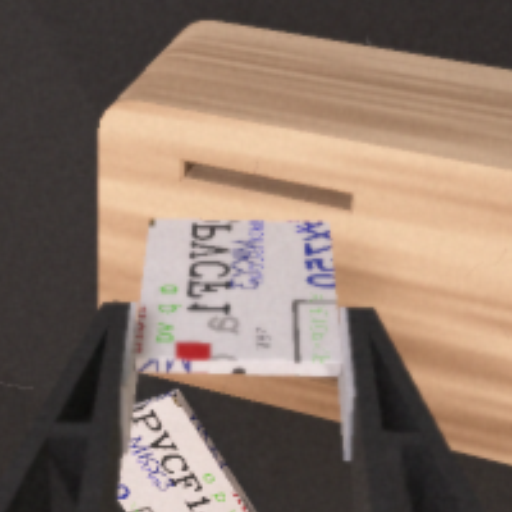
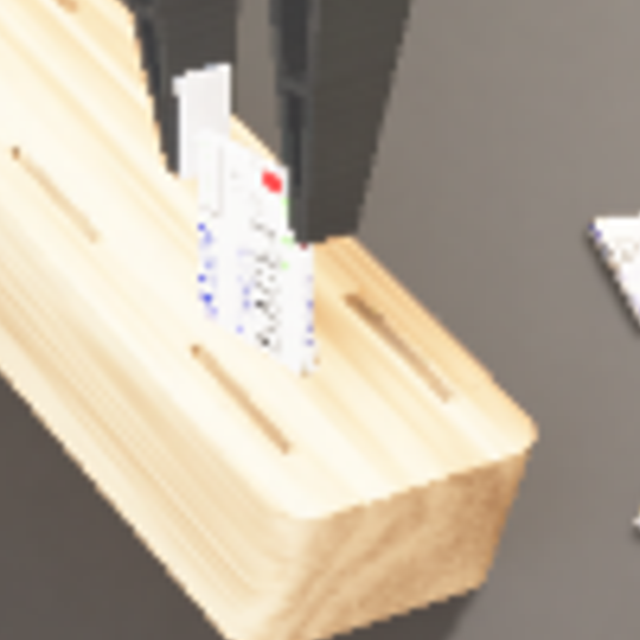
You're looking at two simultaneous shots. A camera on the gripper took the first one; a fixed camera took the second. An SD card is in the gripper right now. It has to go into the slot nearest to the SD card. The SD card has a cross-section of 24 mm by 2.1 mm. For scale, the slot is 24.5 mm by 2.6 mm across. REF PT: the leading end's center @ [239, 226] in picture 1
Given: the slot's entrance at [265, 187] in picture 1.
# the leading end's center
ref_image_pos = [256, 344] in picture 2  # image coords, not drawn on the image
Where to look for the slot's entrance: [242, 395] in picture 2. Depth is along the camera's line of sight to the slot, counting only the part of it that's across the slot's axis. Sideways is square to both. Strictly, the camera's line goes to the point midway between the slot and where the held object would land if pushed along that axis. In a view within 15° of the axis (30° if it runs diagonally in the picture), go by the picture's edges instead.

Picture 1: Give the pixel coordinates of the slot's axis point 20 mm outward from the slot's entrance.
[217, 257]
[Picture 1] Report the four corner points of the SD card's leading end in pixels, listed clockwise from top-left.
[149, 217], [329, 221], [328, 234], [149, 231]
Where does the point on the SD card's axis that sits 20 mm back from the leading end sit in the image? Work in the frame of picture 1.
[238, 309]
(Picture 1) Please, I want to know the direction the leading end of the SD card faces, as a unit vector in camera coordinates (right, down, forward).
[0.06, -0.41, 0.91]
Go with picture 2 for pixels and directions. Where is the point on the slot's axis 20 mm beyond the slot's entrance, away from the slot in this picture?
[267, 304]
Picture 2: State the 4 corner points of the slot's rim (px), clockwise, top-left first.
[187, 346], [202, 341], [298, 447], [283, 451]
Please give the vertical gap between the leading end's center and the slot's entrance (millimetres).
11.3
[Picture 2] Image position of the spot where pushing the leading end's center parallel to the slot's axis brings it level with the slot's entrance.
[242, 395]
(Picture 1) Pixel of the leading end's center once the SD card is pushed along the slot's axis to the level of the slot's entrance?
[265, 187]
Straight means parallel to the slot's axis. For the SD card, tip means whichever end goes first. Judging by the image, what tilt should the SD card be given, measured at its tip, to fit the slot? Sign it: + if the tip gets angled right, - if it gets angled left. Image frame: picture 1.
16°
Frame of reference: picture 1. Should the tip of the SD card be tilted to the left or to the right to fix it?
The tip should be tilted to the right.
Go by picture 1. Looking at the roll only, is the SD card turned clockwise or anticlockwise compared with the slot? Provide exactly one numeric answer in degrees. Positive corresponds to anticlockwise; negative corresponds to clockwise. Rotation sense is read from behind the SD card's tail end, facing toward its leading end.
1
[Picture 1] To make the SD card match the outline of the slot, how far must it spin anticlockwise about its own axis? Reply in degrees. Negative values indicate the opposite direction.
-1
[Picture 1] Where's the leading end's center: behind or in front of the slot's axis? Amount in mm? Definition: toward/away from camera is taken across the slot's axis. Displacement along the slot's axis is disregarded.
0.1 mm behind
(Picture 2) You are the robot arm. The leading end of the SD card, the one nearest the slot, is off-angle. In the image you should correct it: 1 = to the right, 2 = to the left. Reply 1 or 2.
2
